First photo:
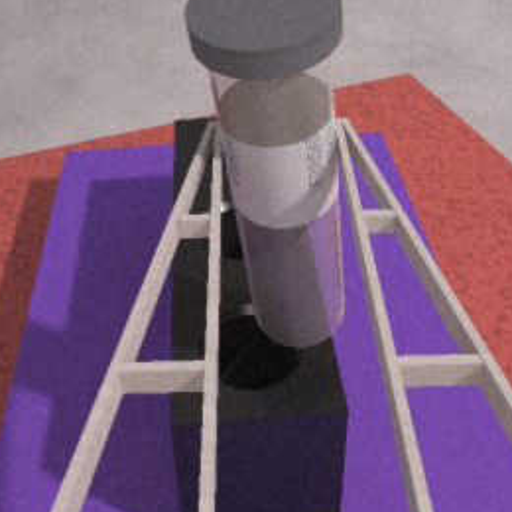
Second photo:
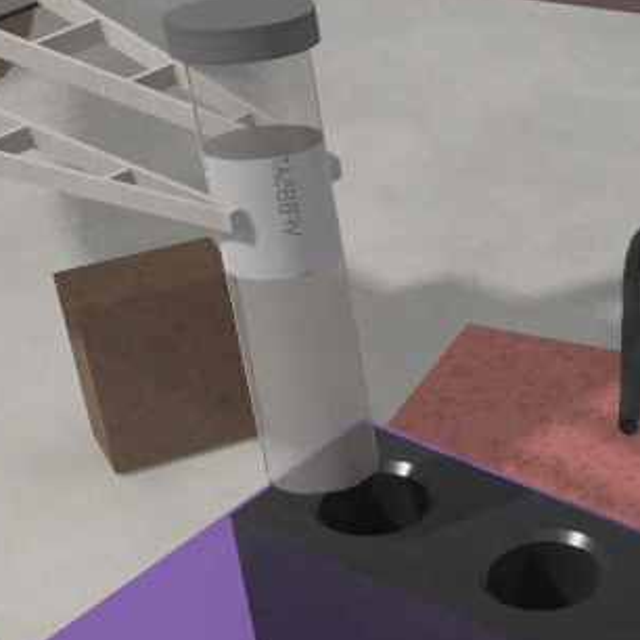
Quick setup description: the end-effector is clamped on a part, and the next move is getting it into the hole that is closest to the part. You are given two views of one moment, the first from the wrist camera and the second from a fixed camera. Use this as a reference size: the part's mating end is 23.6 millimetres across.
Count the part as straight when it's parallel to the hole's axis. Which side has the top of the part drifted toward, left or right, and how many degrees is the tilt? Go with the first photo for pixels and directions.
Left, 5°
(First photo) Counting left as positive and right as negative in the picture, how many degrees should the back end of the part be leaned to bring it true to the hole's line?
-5°
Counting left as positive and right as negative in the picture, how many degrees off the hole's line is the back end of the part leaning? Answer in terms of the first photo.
5°
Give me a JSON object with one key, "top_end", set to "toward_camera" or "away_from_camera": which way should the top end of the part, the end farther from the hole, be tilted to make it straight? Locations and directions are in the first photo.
{"top_end": "away_from_camera"}
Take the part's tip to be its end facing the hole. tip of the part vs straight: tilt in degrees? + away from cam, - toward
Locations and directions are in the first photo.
+9°
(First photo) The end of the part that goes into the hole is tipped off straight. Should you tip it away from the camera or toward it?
toward
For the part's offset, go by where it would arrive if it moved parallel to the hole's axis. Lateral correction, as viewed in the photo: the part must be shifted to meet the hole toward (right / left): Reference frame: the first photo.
Left
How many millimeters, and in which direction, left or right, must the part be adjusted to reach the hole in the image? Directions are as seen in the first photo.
13 mm, left
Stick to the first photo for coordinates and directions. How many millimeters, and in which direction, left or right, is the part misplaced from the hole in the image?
13 mm, right
